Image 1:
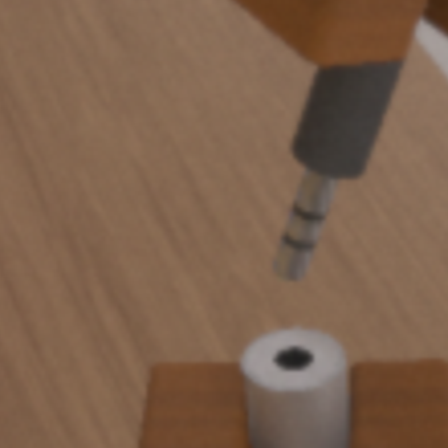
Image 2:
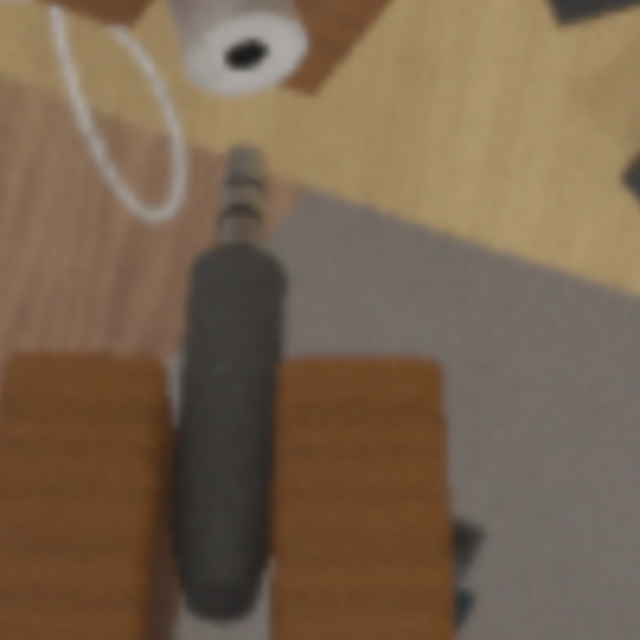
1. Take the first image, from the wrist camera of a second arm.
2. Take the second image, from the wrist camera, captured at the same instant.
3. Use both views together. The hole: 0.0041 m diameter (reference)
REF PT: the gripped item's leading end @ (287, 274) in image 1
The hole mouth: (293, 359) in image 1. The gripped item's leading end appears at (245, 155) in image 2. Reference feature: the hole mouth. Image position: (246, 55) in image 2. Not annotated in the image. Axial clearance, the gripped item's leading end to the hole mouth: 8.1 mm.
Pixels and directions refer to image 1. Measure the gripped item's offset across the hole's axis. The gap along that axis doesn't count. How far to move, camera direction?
4 mm toward the camera.

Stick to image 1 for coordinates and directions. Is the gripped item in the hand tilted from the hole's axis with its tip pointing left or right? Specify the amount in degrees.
20° left
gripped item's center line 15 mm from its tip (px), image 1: (330, 149)
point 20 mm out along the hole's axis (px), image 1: (280, 192)
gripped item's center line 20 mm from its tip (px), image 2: (234, 334)
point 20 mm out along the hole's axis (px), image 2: (308, 247)
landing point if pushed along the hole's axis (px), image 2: (222, 81)
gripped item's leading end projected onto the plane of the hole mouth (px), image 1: (292, 337)
